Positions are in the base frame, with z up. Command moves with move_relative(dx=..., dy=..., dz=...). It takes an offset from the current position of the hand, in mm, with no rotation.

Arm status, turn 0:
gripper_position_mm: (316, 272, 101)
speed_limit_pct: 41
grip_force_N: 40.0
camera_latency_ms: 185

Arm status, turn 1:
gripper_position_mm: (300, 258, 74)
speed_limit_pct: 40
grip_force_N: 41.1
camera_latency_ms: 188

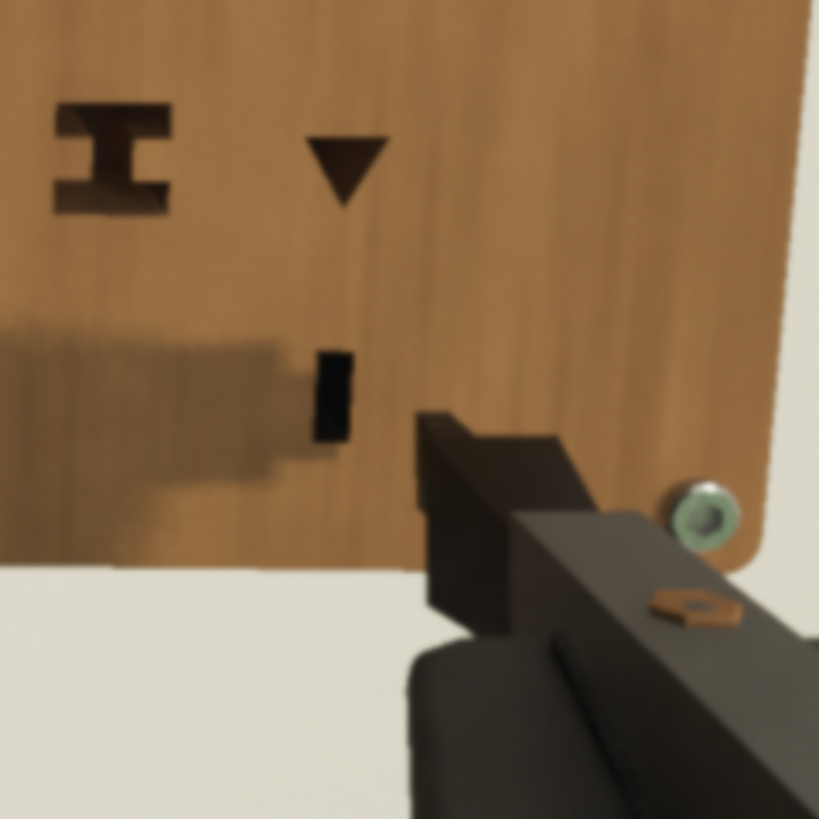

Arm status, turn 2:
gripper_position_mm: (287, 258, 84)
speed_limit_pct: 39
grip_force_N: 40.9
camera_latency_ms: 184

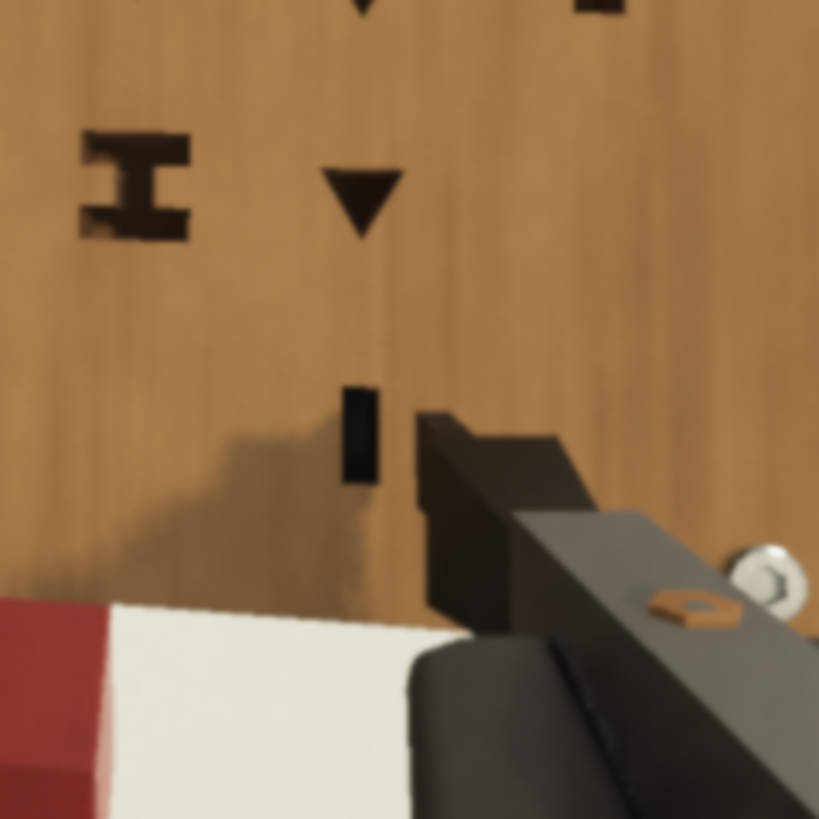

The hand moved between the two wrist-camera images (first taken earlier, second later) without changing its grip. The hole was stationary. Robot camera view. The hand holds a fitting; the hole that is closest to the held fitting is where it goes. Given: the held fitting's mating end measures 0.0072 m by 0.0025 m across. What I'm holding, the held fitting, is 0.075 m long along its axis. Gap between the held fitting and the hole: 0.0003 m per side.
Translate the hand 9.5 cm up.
move_relative(dx=0, dy=0, dz=95)
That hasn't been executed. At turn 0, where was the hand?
(316, 272, 101)
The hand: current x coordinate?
287
